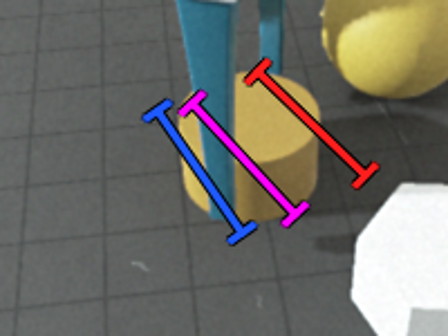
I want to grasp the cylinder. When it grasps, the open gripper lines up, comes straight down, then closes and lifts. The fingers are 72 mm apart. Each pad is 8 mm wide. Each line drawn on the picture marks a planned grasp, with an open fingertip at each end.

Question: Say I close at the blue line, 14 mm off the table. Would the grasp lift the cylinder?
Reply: No
